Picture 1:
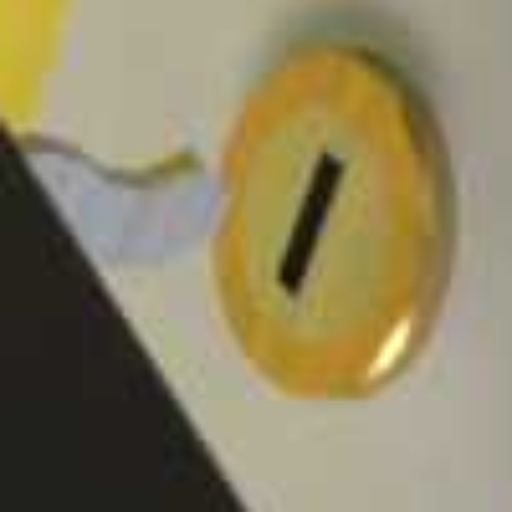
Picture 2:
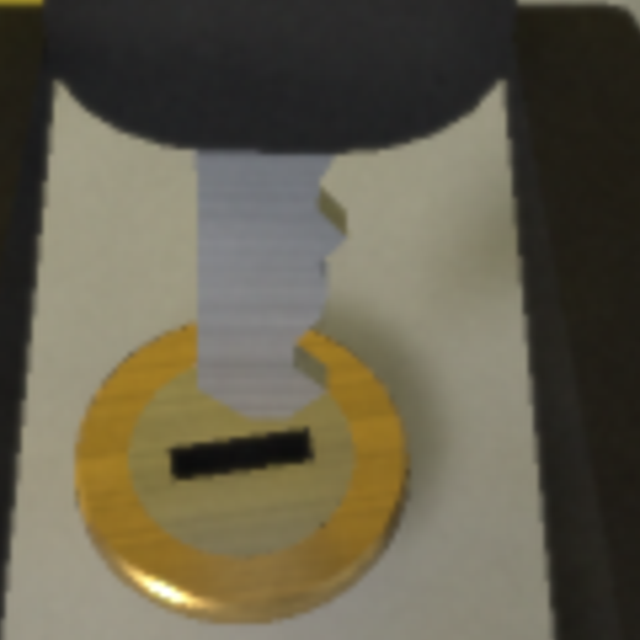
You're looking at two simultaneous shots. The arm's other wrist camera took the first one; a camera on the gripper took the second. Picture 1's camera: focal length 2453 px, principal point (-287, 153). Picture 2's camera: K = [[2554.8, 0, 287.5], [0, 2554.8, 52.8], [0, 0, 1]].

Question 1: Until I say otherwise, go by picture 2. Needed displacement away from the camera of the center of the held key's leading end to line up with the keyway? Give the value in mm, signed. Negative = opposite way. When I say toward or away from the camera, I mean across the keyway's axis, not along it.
1.2
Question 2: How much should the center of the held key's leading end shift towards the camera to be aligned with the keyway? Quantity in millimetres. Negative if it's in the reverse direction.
-1.2
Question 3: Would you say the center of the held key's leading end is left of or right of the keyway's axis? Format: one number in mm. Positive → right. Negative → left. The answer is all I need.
1.7
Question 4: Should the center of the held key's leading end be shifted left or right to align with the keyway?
left
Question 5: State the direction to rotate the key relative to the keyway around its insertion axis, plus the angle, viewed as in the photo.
counterclockwise, 9.3°
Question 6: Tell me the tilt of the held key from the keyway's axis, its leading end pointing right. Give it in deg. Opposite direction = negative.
-1.3
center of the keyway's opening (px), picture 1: (310, 223)
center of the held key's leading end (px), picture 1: (216, 208)
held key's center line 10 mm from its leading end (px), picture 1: (68, 193)
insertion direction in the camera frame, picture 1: [0.92, 0.05, 0.39]
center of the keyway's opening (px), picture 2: (241, 454)
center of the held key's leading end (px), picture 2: (267, 404)
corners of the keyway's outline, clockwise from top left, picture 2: (168, 447), (309, 427), (315, 461), (173, 482)
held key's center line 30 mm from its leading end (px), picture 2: (276, 88)
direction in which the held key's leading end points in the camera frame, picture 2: [-0.02, 0.66, 0.75]
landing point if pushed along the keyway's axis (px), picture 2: (268, 470)
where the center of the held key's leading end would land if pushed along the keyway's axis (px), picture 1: (330, 213)
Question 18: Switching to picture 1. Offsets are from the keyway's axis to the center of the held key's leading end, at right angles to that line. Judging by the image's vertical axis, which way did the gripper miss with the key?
Up
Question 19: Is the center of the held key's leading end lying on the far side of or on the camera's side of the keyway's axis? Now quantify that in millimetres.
camera's side, 2.0 mm
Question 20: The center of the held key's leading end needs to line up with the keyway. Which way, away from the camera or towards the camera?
away
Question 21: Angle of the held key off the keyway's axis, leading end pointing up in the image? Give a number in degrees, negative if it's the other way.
-2.7
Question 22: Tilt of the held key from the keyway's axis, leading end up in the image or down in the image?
down
